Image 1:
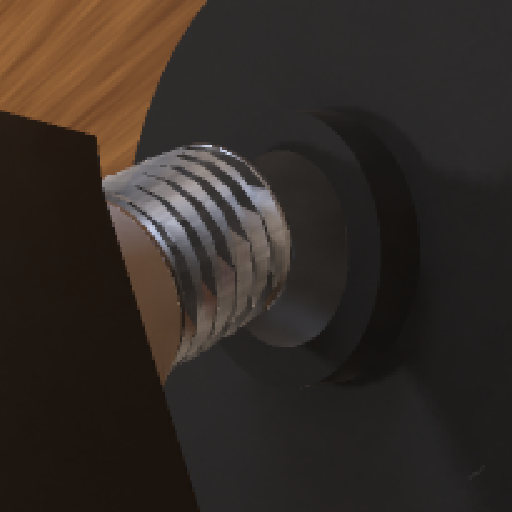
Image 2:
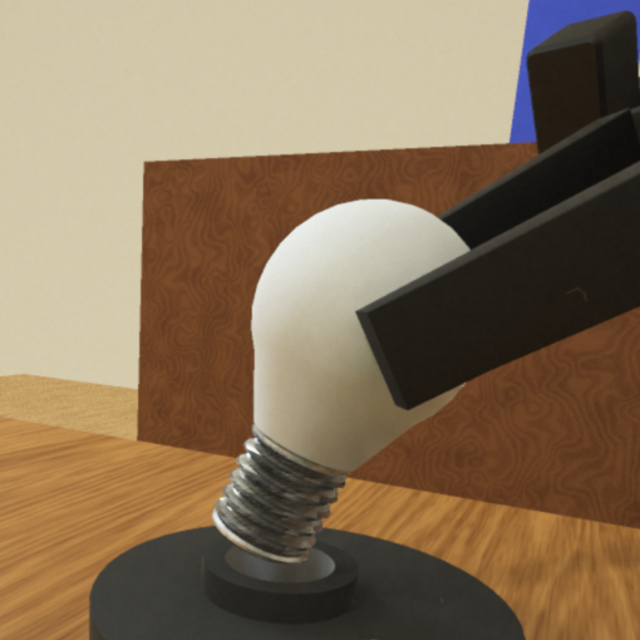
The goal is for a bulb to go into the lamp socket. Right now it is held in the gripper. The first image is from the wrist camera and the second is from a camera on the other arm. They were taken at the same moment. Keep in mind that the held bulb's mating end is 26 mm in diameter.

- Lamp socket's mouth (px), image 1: [279, 249]
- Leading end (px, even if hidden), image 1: [218, 230]
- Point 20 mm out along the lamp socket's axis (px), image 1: [162, 255]
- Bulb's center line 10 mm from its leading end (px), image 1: [174, 253]
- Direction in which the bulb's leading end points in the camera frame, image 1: [0.65, -0.22, 0.72]
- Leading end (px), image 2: [257, 536]
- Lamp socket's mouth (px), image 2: [279, 560]
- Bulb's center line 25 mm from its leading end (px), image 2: [302, 446]
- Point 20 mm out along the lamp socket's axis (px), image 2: [285, 482]
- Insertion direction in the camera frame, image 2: [-0.05, 0.97, 0.23]
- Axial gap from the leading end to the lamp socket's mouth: 6.3 mm
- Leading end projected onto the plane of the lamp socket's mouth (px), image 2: [256, 561]
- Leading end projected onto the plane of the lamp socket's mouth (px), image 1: [253, 228]

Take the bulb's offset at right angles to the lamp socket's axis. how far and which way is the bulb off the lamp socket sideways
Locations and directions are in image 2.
5.8 mm left

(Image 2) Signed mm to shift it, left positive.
-5.8 mm

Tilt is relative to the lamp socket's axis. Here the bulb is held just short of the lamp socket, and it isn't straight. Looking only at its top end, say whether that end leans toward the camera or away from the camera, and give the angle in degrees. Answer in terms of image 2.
Toward the camera, 3°

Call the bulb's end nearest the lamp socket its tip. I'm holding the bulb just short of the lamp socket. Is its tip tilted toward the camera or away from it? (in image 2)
Away from the camera.

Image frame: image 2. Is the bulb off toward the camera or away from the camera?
toward the camera

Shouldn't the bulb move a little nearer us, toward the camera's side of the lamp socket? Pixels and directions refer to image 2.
No

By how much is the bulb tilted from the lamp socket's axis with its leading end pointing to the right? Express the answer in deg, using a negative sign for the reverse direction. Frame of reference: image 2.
-21

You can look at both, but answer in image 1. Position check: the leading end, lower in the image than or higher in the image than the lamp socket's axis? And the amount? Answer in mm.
3.0 mm higher

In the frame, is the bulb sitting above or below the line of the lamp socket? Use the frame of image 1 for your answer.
Above
